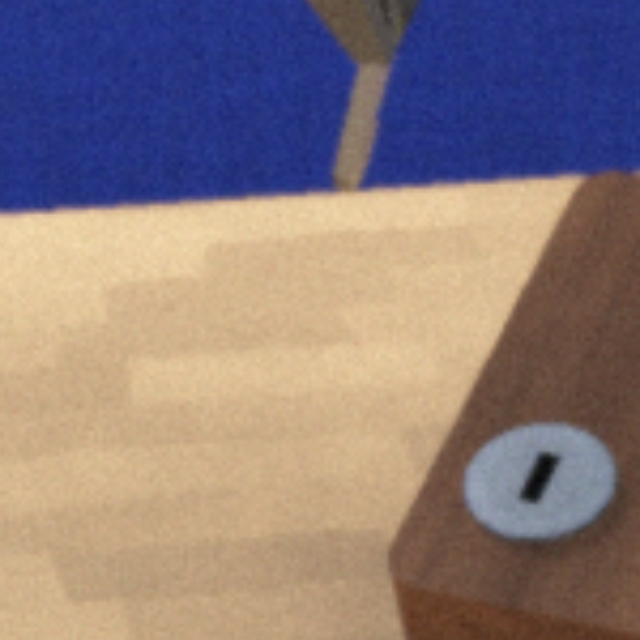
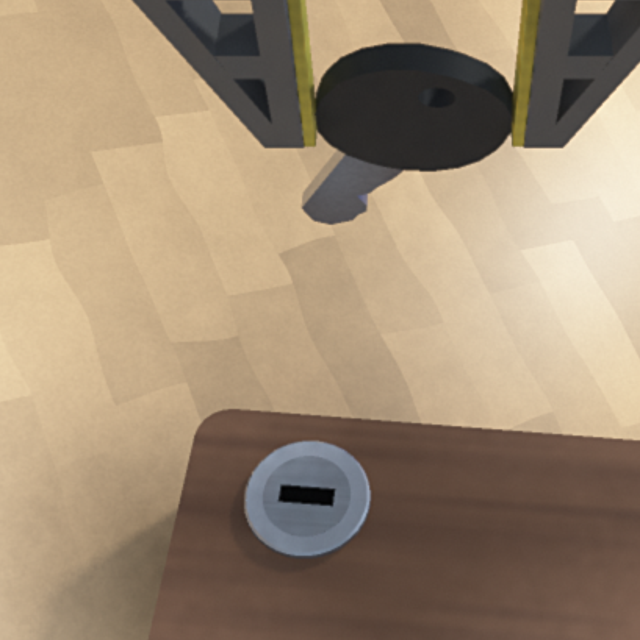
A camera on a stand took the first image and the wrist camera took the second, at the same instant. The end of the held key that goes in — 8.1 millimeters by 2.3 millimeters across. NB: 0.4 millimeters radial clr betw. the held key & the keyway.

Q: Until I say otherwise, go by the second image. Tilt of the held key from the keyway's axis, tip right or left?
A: Left

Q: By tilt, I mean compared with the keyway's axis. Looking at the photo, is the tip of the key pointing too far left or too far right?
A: It's pointing too far left.

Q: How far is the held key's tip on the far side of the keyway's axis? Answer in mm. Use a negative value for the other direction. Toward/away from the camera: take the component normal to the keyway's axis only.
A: 20

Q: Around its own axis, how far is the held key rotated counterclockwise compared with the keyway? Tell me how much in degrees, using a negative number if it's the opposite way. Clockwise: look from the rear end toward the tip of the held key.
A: 5

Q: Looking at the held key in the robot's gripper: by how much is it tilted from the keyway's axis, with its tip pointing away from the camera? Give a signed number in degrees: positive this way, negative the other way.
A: 19

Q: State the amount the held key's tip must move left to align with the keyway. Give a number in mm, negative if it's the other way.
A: 8

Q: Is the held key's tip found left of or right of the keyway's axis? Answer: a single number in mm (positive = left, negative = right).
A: -8
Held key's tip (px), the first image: x=346, y=188
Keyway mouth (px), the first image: x=539, y=477
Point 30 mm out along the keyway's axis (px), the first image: x=511, y=314
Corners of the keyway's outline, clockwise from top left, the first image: x=540, y=451, x=562, y=455, x=538, y=504, x=516, y=500
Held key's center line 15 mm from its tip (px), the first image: x=372, y=79
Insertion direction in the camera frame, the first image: [0.11, 0.74, 0.66]
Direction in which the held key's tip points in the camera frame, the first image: [-0.24, 0.90, 0.37]
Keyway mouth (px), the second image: x=306, y=495
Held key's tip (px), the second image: x=323, y=215
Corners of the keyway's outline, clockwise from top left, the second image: x=280, y=484, x=335, y=488, x=333, y=506, x=277, y=502
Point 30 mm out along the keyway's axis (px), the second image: x=289, y=400
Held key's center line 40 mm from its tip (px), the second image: x=447, y=73
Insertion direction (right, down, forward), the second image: [0.00, 0.57, 0.82]
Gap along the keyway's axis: 44 mm
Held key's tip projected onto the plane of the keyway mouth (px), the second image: x=340, y=382
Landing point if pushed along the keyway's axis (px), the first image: x=398, y=434
